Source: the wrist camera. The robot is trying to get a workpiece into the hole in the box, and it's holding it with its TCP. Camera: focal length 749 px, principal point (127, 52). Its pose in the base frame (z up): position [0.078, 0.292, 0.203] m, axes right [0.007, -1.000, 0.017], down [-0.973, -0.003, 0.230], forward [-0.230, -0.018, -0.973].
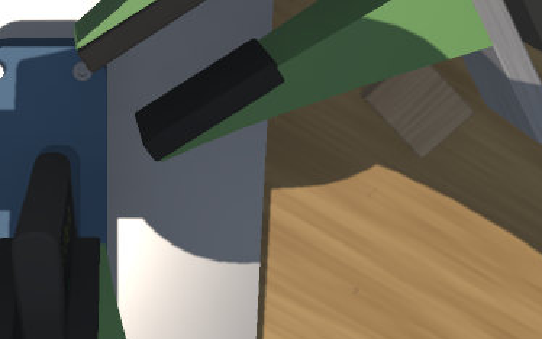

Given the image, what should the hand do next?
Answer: Turn the workpiece 5 deg clockwise, as seen from its back end. Then push it straight in.

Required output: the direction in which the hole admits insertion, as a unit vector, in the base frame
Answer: [0.00, 0.00, -1.00]

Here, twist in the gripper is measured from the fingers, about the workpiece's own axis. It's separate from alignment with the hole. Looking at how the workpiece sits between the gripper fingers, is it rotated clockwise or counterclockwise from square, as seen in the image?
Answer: Counterclockwise

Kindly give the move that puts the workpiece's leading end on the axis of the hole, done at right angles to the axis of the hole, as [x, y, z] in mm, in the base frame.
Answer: [0.1, -0.2, 0.0]

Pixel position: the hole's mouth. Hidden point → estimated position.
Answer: (59, 213)

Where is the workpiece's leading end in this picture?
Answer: (57, 217)

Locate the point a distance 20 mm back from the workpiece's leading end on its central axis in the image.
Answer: (51, 258)

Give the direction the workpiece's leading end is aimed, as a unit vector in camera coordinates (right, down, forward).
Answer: [-0.02, -0.23, 0.97]

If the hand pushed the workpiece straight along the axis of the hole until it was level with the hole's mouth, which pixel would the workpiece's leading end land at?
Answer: (58, 213)
